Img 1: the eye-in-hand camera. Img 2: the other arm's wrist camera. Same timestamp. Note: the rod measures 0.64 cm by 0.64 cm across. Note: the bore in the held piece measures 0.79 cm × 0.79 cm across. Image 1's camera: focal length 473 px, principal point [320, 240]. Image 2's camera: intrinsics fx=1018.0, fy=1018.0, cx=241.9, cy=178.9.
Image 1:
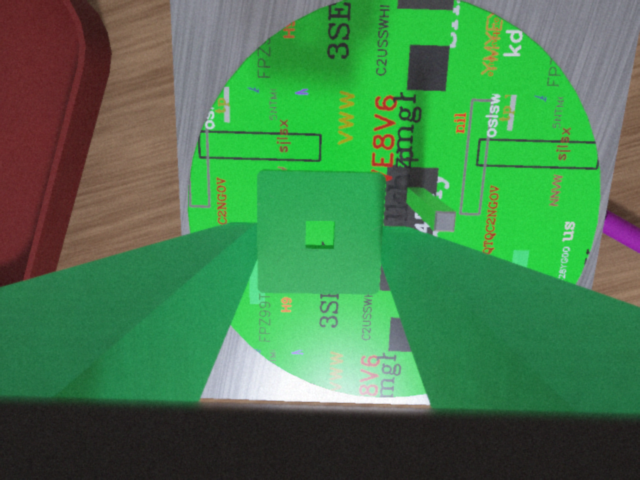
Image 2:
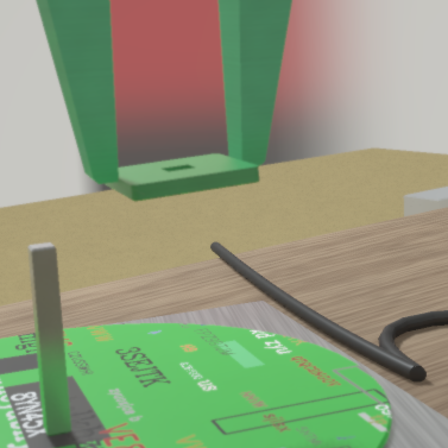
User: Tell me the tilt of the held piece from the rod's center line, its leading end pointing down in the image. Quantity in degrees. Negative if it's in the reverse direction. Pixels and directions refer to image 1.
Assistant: 0

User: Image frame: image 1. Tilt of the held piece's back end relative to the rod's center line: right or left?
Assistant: right

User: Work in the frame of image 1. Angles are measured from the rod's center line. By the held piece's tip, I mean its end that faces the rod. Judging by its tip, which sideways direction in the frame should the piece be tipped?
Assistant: Right

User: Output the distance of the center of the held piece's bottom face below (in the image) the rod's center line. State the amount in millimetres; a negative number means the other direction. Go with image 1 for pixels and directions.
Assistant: 0.1
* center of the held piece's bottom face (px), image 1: [319, 231]
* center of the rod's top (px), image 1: [445, 221]
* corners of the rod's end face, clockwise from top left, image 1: [437, 213], [454, 213], [453, 230], [435, 230]
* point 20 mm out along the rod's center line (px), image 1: [464, 238]
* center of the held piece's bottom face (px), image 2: [179, 183]
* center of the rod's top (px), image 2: [41, 245]
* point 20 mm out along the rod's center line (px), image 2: [35, 169]
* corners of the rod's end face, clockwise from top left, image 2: [29, 244], [50, 242], [53, 246], [32, 248]
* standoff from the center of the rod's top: 12.2 mm
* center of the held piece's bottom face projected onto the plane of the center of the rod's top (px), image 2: [182, 227]
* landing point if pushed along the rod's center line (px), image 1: [319, 222]
